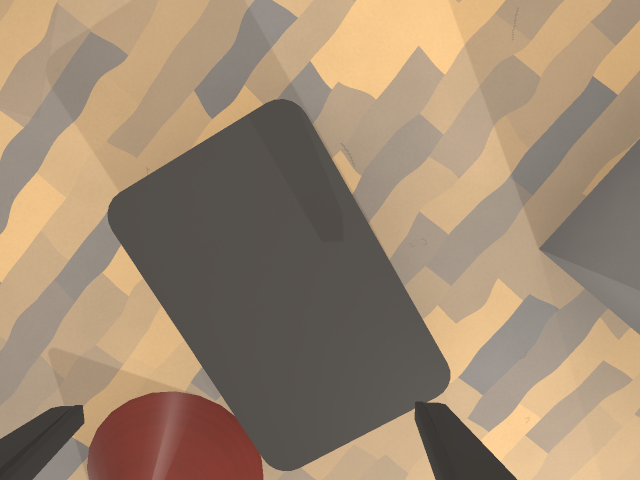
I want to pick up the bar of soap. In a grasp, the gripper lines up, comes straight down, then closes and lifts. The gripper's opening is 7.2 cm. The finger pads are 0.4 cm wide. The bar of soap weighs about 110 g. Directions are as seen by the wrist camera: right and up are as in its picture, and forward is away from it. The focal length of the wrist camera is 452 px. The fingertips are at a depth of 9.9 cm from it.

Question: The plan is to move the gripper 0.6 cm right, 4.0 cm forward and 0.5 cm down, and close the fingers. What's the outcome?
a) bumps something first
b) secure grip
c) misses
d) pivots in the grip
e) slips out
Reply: a

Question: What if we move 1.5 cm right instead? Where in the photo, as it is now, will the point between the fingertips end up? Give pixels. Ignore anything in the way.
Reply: [318, 411]

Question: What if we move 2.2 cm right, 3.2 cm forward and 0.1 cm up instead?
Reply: [342, 366]
